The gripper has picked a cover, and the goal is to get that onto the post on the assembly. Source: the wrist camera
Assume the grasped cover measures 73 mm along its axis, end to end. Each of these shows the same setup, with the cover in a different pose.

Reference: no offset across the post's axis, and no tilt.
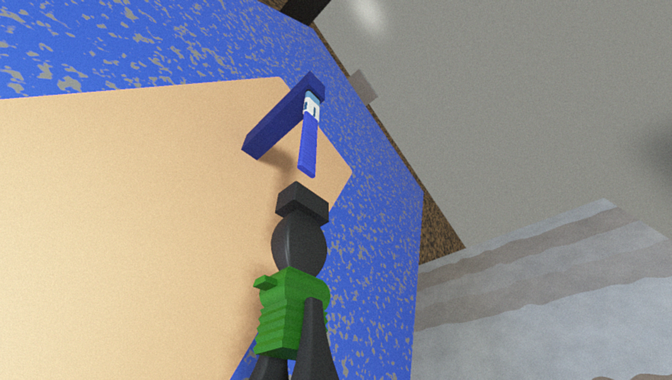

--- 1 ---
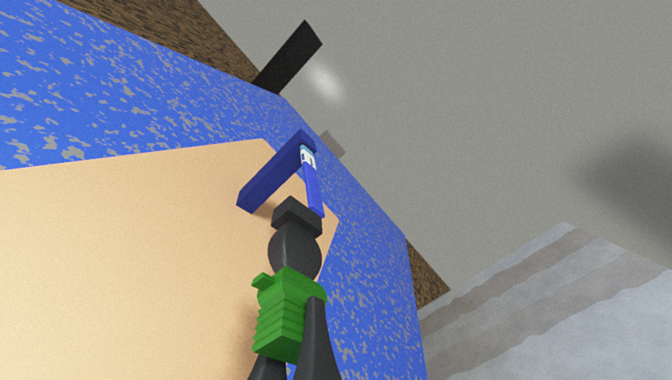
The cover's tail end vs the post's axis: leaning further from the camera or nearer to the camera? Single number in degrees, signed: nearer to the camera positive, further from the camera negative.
-1
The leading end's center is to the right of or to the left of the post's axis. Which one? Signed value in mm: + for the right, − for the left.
-11.4
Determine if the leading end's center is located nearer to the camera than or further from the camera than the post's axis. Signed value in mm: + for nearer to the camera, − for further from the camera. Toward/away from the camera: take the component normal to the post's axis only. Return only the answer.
9.8
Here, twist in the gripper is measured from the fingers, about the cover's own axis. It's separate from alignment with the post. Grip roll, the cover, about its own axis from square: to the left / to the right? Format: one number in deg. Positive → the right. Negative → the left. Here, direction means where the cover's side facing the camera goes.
-1
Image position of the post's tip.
(316, 212)
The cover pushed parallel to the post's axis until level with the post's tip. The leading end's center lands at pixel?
(297, 202)
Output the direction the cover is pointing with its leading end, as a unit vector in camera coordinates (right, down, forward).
[-0.09, -0.57, 0.82]
